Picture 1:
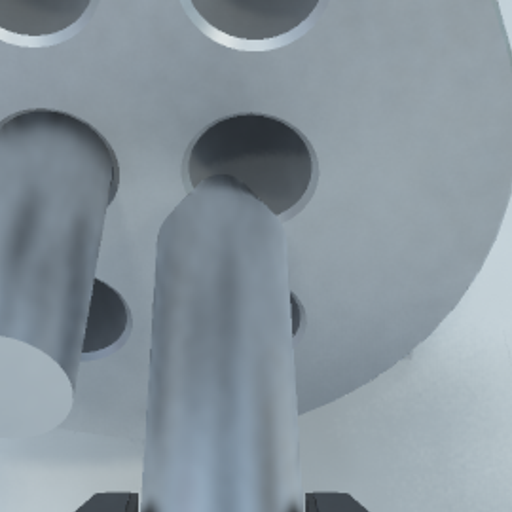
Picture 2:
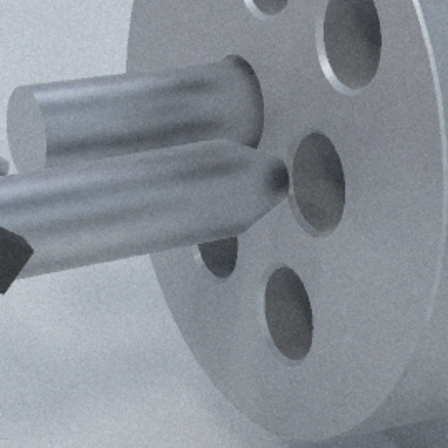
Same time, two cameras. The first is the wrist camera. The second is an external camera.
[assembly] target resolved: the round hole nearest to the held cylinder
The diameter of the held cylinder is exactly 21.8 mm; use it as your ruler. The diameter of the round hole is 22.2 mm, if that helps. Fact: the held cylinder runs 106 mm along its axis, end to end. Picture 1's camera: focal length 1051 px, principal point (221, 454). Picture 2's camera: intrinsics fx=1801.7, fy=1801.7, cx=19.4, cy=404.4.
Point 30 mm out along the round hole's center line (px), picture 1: (246, 284)

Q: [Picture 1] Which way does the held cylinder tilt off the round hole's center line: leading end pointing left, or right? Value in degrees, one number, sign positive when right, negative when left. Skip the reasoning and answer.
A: -2
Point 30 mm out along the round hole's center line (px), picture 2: (195, 201)
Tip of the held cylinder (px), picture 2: (276, 178)
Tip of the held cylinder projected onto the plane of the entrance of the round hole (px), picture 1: (223, 176)
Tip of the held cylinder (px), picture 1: (221, 198)
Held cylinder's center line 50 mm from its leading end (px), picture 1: (221, 410)
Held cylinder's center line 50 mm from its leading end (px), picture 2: (78, 215)

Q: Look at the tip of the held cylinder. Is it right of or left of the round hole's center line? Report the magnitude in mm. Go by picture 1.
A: Left, 4.8 mm

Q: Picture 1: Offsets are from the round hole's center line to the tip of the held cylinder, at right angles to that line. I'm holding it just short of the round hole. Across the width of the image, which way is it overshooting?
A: To the left.
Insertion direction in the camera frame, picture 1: [0.04, -0.76, 0.65]
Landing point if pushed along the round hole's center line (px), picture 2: (302, 174)

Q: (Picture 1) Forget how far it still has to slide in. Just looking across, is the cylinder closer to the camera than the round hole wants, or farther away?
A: farther away

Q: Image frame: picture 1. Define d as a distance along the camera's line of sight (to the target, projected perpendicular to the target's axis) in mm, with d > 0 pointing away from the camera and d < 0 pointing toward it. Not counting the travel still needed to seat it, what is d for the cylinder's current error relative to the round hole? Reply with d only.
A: 0.7
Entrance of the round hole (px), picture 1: (249, 174)

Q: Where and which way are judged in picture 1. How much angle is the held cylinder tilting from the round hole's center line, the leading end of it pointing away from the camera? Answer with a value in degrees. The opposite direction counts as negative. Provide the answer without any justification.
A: -1
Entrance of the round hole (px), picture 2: (314, 183)
